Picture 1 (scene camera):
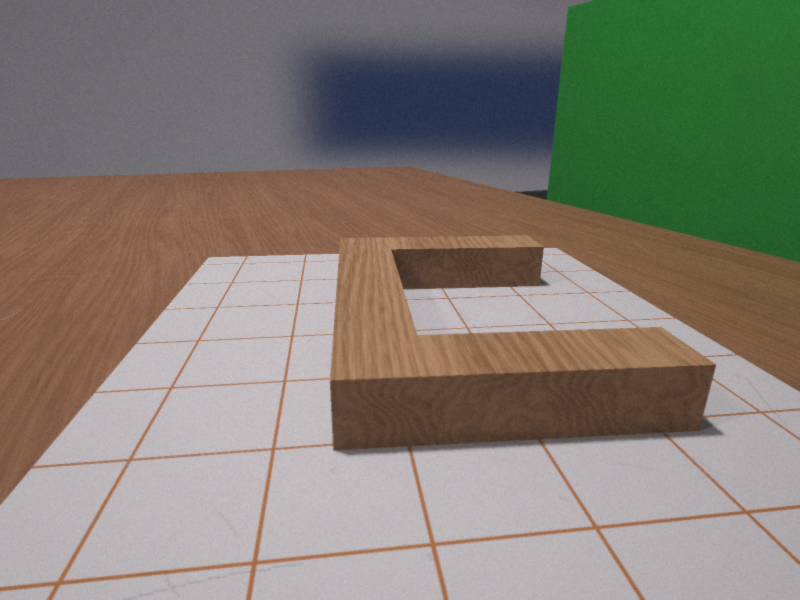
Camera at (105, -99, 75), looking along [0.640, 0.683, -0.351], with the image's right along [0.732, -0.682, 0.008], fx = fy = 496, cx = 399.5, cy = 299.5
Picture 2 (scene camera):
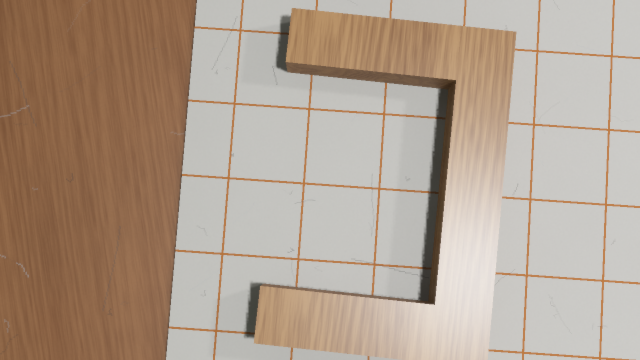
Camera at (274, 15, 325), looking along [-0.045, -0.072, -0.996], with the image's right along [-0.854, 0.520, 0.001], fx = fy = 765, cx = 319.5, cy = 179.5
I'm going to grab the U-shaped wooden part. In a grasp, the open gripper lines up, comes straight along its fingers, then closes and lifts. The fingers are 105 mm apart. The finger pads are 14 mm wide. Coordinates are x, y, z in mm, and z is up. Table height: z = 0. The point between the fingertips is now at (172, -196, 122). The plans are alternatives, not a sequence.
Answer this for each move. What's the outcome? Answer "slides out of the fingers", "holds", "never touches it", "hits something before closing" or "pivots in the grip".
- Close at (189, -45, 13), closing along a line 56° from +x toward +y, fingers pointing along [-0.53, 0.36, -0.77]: holds
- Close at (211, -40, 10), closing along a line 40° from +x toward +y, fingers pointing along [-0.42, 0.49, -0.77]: holds
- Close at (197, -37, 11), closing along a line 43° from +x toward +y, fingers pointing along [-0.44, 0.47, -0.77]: holds
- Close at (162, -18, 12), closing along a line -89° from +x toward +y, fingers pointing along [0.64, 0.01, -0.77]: slides out of the fingers
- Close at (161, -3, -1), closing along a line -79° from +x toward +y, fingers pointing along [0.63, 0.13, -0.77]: hits something before closing
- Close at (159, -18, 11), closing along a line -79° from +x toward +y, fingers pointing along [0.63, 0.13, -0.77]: slides out of the fingers
